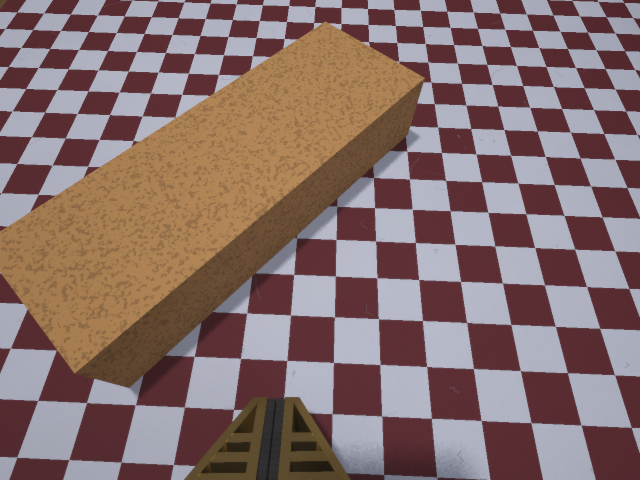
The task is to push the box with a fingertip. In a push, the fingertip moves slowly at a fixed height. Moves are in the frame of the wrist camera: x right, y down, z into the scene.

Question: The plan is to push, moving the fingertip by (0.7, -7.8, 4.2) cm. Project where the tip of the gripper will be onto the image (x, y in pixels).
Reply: (307, 157)

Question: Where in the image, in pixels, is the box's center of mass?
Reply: (242, 177)

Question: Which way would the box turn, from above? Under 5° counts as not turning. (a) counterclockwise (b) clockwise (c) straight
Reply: a
